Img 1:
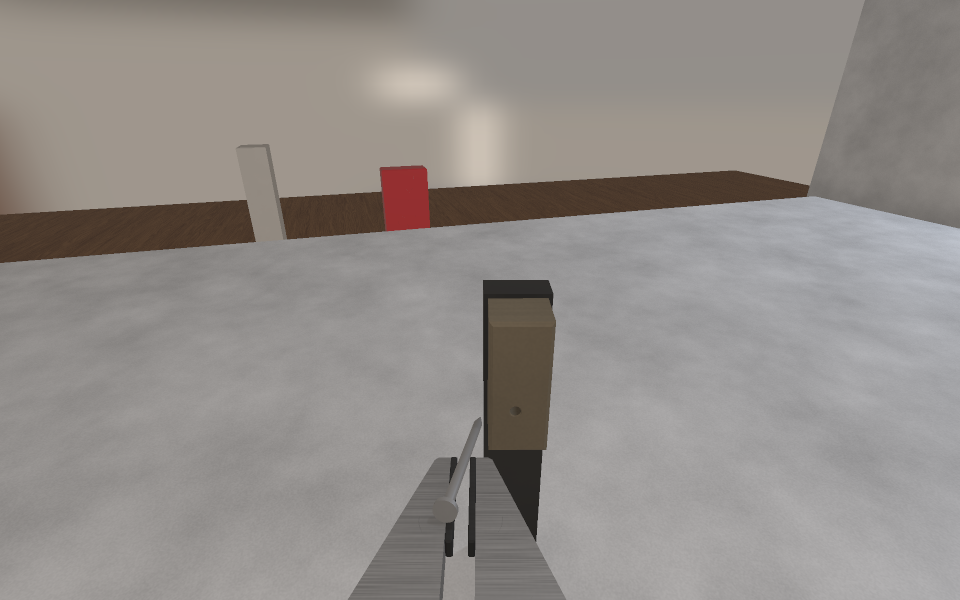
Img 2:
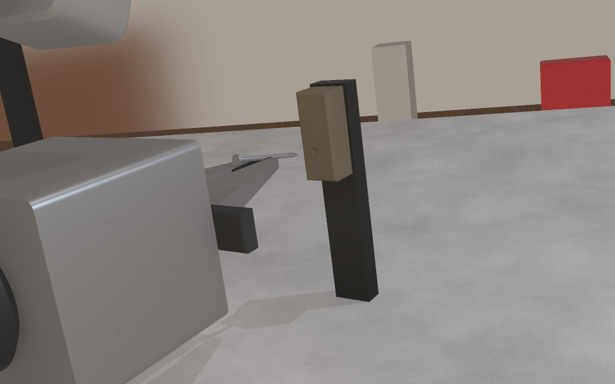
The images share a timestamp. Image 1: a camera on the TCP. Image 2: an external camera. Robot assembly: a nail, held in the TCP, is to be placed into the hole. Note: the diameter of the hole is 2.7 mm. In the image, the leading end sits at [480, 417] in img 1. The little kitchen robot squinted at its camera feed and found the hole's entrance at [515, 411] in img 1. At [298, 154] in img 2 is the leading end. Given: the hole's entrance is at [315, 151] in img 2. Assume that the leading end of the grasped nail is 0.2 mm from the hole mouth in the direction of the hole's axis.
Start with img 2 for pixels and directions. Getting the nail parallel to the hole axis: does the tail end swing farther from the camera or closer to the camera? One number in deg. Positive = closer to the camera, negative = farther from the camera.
6
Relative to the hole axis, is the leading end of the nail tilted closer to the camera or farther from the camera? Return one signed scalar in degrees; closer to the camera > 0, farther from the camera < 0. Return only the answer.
6
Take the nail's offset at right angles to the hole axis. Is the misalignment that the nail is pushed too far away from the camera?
Yes
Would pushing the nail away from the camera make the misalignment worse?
Yes
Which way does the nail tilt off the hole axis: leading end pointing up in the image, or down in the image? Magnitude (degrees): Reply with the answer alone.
14 degrees down
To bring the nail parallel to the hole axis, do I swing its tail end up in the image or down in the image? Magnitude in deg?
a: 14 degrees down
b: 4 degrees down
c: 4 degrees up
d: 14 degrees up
a
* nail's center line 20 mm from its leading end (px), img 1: [462, 464]
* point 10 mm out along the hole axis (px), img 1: [518, 440]
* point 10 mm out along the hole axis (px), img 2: [302, 157]
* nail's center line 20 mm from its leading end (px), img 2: [263, 157]
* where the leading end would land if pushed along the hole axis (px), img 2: [298, 154]
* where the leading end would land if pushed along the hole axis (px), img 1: [480, 416]
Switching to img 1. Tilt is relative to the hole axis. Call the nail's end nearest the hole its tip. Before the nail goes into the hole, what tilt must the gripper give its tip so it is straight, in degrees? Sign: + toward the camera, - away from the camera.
+11°
